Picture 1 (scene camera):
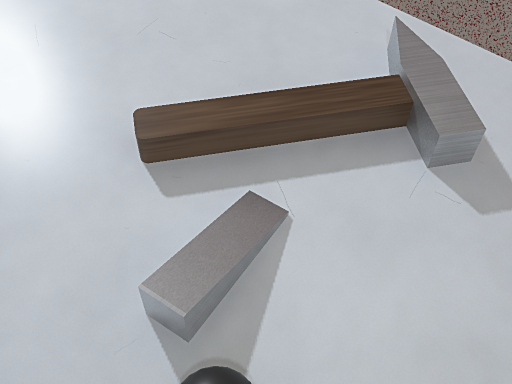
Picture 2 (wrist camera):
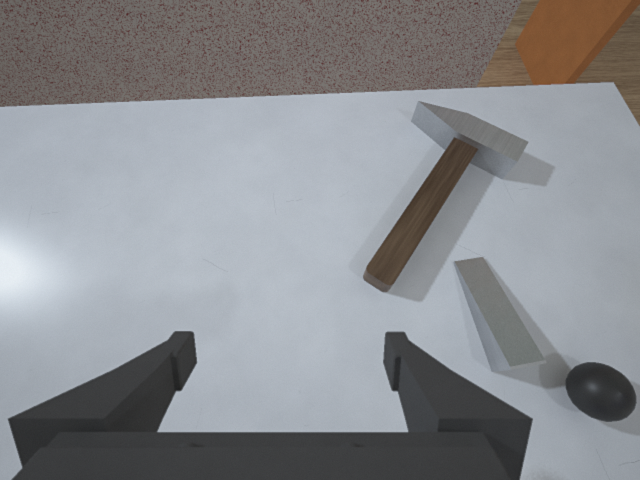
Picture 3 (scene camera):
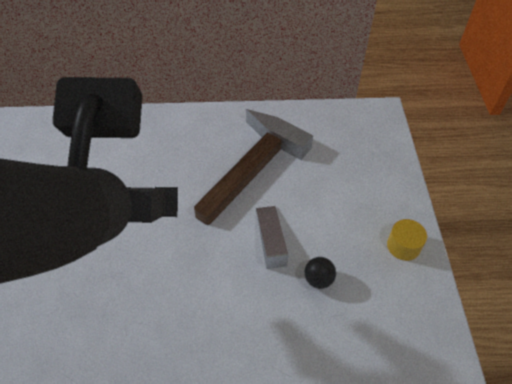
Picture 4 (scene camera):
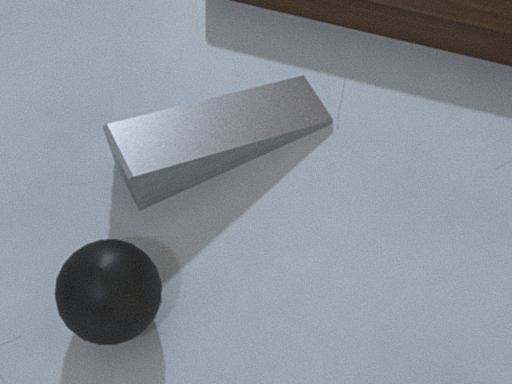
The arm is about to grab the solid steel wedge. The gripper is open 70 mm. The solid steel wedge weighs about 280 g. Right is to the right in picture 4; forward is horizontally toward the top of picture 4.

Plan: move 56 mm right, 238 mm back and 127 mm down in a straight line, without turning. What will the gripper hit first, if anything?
The ball
